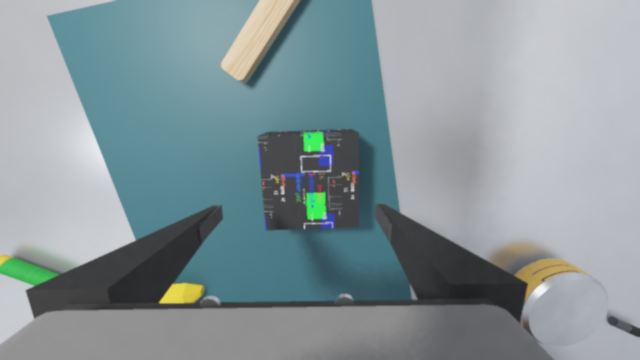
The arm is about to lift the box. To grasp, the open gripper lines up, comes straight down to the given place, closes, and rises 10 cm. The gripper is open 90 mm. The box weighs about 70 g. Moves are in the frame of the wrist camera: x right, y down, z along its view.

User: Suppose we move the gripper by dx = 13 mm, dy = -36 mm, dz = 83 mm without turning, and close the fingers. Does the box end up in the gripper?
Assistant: No.

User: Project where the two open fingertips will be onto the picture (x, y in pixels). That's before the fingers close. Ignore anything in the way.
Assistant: [270, 160] and [371, 159]

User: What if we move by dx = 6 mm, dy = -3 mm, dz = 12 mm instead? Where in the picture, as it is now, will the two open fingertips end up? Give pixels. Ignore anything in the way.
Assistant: [238, 204] and [380, 203]

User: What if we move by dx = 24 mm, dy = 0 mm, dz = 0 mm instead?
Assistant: [262, 211] and [414, 210]

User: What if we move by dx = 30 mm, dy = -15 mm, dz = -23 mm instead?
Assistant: [266, 187] and [444, 185]

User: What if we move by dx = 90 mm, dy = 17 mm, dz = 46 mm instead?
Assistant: [363, 227] and [481, 226]
